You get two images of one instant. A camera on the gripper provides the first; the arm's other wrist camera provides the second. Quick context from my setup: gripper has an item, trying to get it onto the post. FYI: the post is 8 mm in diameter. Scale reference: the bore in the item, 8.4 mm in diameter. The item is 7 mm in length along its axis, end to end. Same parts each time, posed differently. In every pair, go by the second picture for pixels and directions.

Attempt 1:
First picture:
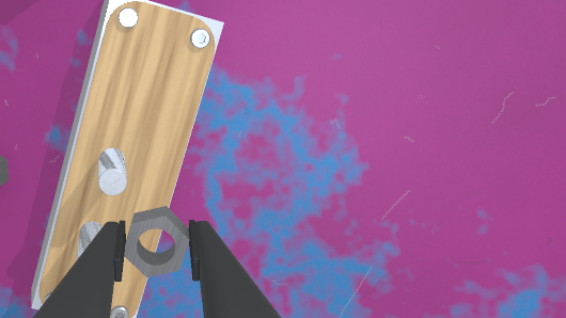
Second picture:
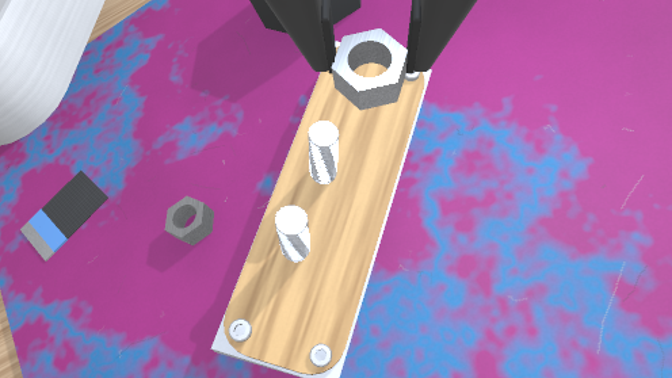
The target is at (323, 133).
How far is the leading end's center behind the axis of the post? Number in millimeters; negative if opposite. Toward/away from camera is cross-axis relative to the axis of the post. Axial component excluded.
-3.3
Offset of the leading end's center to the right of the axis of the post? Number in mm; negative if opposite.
9.7
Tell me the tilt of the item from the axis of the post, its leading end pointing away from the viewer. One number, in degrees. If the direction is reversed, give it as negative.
0
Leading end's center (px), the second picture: (371, 80)
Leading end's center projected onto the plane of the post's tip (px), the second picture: (361, 148)
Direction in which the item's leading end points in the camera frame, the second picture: [0.04, 0.36, 0.93]

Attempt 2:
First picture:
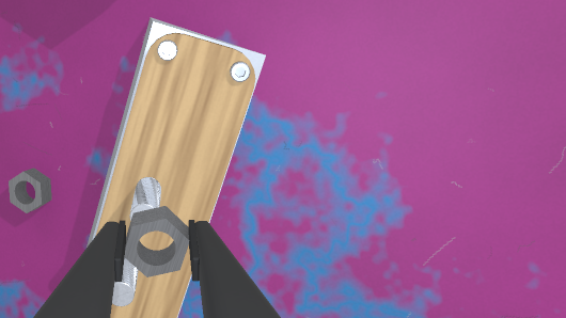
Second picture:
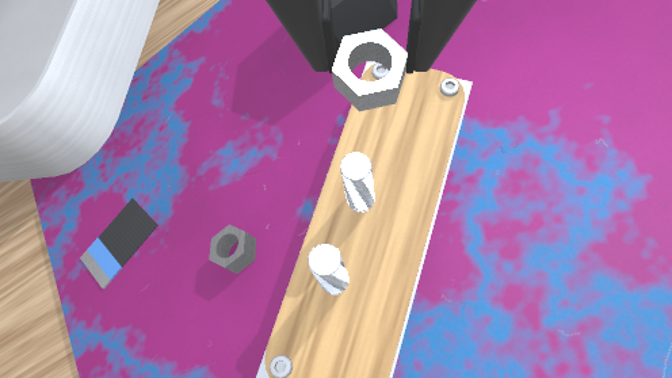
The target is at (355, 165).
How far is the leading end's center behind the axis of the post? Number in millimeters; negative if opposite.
6.3
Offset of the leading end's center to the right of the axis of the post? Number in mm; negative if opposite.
5.1
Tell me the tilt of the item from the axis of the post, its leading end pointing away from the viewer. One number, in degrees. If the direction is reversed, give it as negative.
4
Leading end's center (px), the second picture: (370, 79)
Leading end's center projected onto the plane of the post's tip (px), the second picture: (374, 140)
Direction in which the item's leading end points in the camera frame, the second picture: [0.00, 0.27, 0.96]

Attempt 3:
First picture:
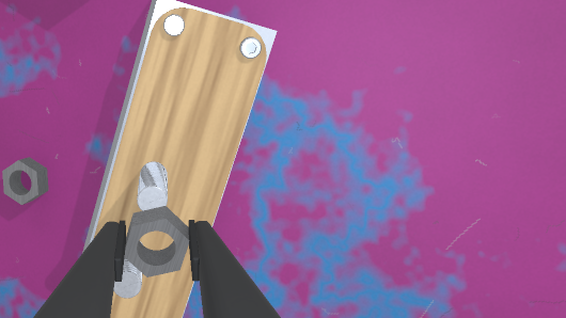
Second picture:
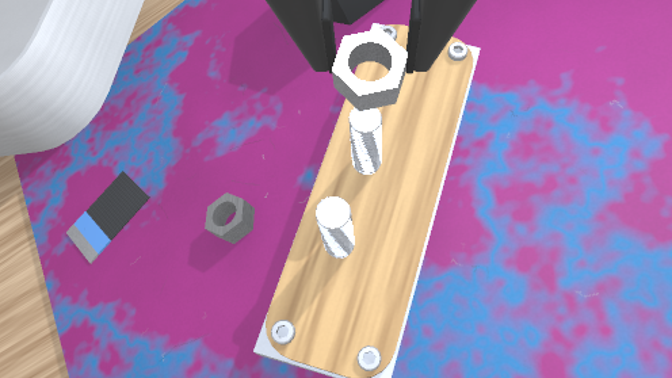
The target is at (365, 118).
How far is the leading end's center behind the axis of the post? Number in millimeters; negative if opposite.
-1.8
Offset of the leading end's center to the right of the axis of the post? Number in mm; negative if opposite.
1.2
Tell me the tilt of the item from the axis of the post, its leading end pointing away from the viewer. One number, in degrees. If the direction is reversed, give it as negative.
5
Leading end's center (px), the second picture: (370, 79)
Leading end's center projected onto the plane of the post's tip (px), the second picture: (370, 124)
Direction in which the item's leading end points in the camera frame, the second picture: [0.00, 0.27, 0.96]
